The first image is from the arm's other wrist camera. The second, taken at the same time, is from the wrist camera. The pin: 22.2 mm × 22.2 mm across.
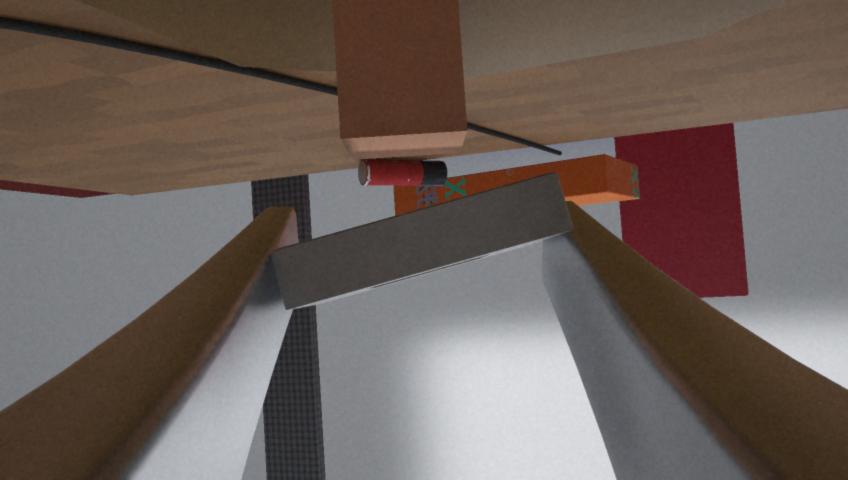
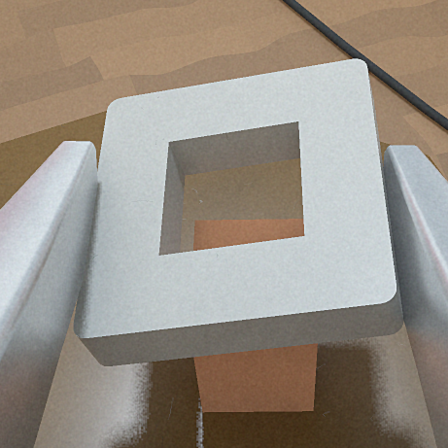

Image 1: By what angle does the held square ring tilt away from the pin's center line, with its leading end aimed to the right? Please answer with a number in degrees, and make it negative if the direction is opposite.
-12

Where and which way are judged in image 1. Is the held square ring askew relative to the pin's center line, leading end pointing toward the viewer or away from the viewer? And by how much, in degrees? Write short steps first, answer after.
If it were straight, the held square ring would be seen about 86° from end-on
It's seen about 85° from end-on
Its rear end leans 86 - 85 = 1° toward the viewer, so its leading end points away from the viewer
So: 1 degree away

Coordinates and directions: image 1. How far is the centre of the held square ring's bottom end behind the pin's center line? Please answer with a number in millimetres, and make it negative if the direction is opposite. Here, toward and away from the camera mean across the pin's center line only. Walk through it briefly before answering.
Image 1: leading end at (414, 223), pin at (405, 146)
Image 2: leading end at (246, 219), pin at (253, 270)
Let g be the gap along the axis, d the offset away from image 1's camera, and s the offset to the right in image 1
s ≈ 0.9 mm
In image 1 it looks 14.5 mm out along the axis: 0.98 g + 0.18 d = 14.5
In image 2 it looks 8.4 mm out along the axis: 0.53 g + 0.85 d + 0.04 s = 8.4
Solving: g = 14.7 mm, d = 0.7 mm
So: +0.7
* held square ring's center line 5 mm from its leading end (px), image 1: (421, 248)
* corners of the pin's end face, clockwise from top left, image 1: (340, 138), (467, 130), (459, 152), (352, 159)
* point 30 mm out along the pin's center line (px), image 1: (415, 304)
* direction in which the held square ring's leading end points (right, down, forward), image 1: [-0.27, -0.96, 0.06]
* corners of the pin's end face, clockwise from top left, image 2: (194, 220), (312, 218), (318, 325), (188, 327)
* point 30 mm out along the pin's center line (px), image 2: (248, 164)
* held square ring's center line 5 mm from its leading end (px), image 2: (238, 202)
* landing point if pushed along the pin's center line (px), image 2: (248, 266)
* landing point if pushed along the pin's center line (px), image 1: (409, 146)

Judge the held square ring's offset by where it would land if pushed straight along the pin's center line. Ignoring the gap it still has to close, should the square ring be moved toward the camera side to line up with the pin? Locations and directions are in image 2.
Yes
